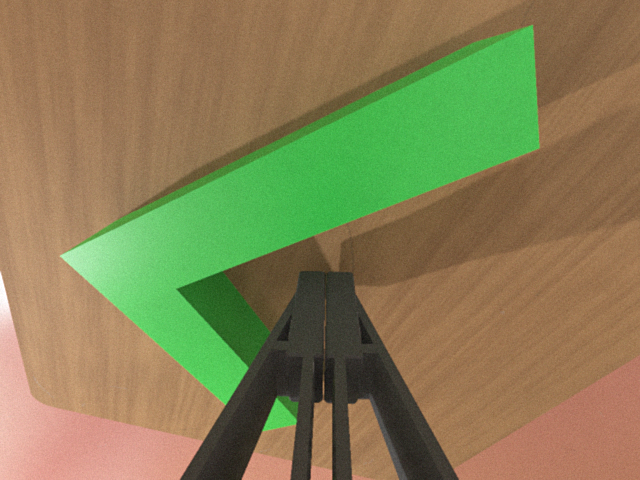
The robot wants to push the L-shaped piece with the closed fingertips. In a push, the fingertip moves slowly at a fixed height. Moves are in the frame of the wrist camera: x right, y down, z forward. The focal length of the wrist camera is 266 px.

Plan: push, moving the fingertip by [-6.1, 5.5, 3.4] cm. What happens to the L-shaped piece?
It slides, and turns clockwise by about 35° (seen from above).

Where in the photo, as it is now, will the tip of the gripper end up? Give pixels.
[187, 400]

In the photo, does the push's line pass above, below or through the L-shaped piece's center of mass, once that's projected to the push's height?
Below it
